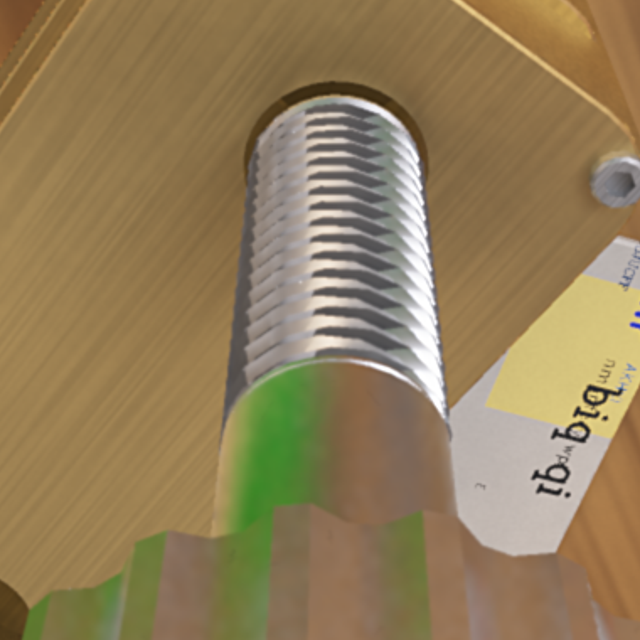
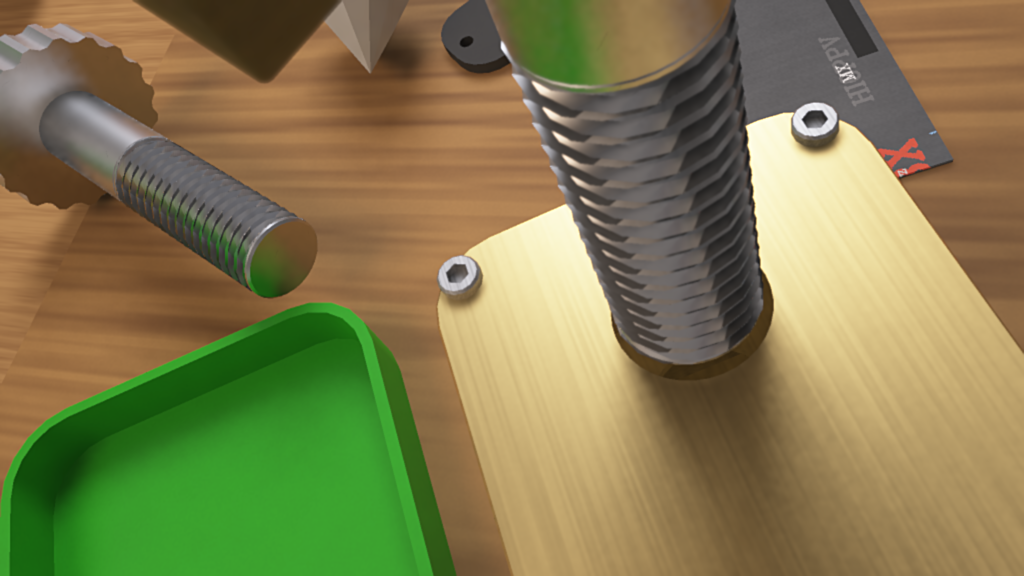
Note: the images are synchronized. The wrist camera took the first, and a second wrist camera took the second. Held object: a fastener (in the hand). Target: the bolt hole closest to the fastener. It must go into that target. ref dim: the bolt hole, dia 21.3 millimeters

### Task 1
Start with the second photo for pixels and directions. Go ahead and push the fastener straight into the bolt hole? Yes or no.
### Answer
Yes. It's lined up and straight, so guide it straight in.
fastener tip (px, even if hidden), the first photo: [336, 171]
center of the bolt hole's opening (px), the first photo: [336, 167]
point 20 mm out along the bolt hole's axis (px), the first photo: [335, 253]
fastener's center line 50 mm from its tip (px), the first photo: [336, 434]
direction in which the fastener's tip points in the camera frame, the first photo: [0.00, -0.53, 0.85]
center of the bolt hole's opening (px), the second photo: [690, 306]
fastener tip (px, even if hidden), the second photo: [686, 299]
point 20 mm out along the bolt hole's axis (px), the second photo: [669, 224]
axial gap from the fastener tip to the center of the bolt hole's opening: 1.6 mm
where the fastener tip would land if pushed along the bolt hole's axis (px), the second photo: [688, 304]
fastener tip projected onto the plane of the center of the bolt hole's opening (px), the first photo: [336, 165]
